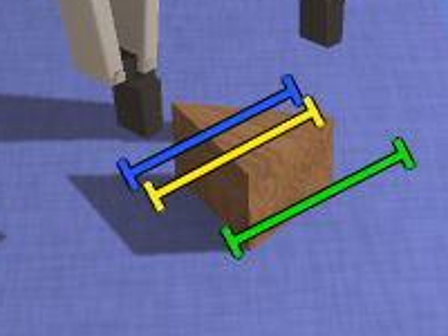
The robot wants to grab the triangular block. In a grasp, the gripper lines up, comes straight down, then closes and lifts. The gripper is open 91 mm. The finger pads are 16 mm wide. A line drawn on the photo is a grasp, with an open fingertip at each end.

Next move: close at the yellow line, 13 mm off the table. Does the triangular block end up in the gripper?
Yes.
